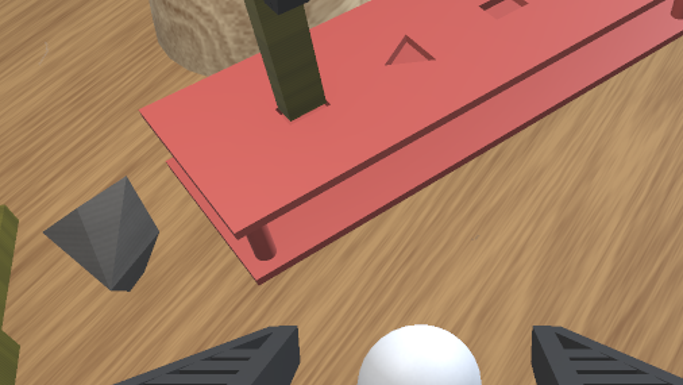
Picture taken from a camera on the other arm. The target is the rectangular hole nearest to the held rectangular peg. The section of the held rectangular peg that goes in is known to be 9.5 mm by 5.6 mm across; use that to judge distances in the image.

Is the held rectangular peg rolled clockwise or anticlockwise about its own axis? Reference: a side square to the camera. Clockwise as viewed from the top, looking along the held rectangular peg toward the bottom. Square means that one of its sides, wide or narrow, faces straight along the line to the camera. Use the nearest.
anticlockwise

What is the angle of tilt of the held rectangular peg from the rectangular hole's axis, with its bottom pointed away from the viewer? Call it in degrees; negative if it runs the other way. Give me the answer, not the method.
0

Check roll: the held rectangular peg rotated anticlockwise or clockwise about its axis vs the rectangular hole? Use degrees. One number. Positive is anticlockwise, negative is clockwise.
0

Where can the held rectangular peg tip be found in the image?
x=302, y=105

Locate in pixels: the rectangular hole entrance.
x=302, y=106

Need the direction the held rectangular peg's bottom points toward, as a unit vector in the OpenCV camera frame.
[0.03, 0.52, 0.85]

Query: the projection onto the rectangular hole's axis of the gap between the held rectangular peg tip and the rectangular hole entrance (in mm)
0.2

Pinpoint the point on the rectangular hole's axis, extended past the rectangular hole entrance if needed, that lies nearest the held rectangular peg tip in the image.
x=302, y=106

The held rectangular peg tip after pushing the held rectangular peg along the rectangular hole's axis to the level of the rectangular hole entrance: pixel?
x=302, y=106
